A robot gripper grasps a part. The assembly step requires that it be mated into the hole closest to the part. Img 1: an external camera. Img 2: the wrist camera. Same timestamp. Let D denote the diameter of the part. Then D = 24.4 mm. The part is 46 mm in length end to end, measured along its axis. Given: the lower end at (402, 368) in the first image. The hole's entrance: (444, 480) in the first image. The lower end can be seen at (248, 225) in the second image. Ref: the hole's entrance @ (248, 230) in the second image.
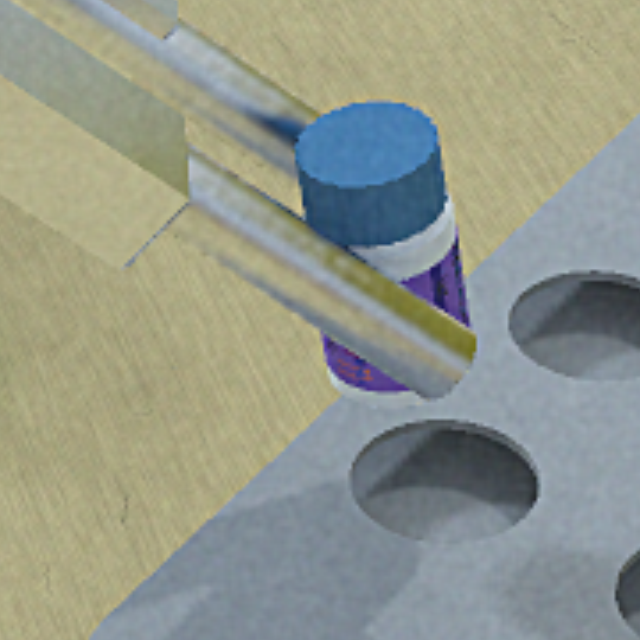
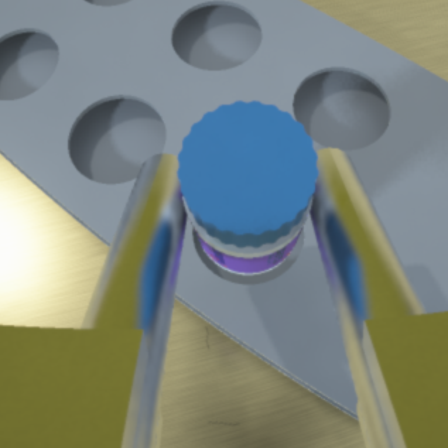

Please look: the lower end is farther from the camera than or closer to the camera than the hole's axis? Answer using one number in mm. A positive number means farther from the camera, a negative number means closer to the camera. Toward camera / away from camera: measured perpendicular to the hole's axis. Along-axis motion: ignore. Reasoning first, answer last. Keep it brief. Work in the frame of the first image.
The first image: lower end at (402, 368), hole at (444, 480)
The second image: lower end at (248, 225), hole at (248, 230)
Let g be the gap along the axis, d the offset away from the first image's camera, and s the offset to the right in the first image
s ≈ -7.7 mm
In the first image it looks 17.9 mm out along the axis: 0.77 g + 0.64 d + 0.01 s = 17.9
In the second image it looks -0.1 mm across the axis (right is positive): -0.99 d + 0.1 s = -0.1
Solving: g = 23.9 mm, d = -0.7 mm
Answer: -0.7

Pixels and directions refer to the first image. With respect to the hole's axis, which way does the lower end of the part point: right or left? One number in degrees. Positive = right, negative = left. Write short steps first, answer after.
Lower end at (402, 368)
30 mm back along its center line: (379, 224)
If it were straight, that would be at (405, 221)
The difference has a component of 26.4 px left
At about 6.21 px/mm, that's 26.4 / 6.21 = 4.3 mm
Its top leans asin(4.3 / 30) = 8° that way, so its lower end points right
Answer: 8
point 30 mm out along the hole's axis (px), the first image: (449, 338)
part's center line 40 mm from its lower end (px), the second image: (247, 176)
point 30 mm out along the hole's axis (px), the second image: (247, 186)
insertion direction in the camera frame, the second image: [-0.08, 0.52, 0.85]
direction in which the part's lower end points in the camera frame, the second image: [-0.10, 0.39, 0.92]
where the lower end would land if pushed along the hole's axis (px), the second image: (249, 255)
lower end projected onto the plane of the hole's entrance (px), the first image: (399, 481)
